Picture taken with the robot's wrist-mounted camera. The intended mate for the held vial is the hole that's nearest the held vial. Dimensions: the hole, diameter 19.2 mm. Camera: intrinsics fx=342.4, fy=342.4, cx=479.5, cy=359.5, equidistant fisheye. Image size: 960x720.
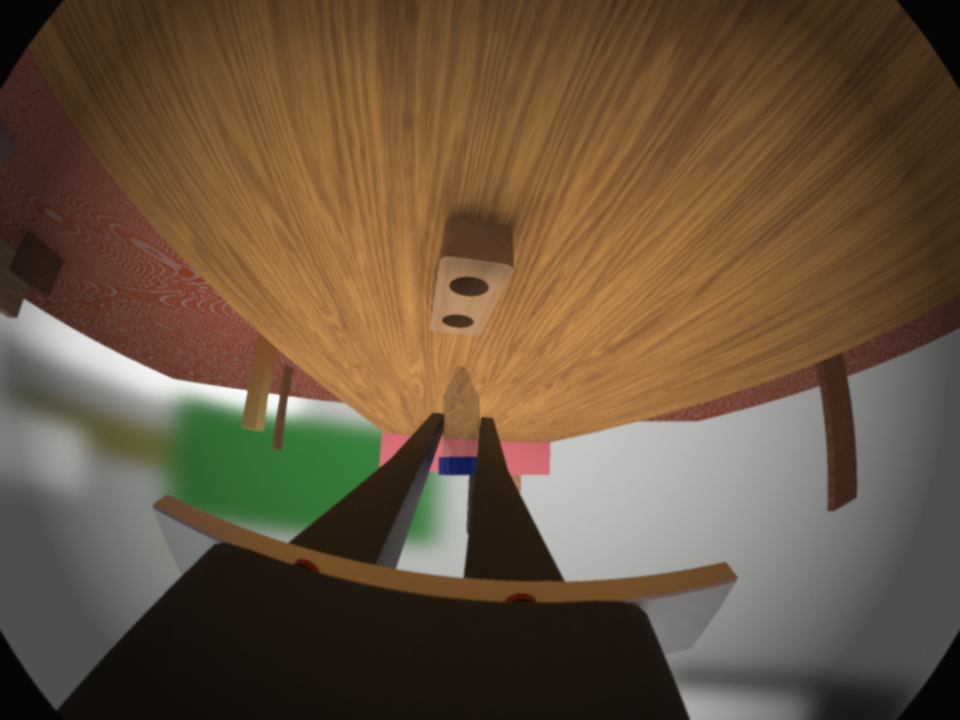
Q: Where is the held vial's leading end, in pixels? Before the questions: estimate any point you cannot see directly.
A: (460, 367)
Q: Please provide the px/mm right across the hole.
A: 2.1
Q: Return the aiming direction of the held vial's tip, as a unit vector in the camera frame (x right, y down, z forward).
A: [-0.02, -0.95, 0.31]
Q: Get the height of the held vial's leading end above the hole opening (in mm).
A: 40.3 mm
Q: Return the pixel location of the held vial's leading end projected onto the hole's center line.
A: (463, 367)
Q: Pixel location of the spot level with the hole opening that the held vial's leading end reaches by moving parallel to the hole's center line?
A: (466, 286)
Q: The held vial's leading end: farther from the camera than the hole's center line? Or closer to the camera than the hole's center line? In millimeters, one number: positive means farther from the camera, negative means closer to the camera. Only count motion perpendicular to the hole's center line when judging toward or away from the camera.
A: 0.1
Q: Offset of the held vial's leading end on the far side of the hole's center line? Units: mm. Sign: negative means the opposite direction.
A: 0.1
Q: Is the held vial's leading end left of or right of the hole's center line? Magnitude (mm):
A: Left, 1.3 mm
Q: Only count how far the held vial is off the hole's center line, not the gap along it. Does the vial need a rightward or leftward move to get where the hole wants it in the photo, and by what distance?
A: Rightward, 1.3 mm
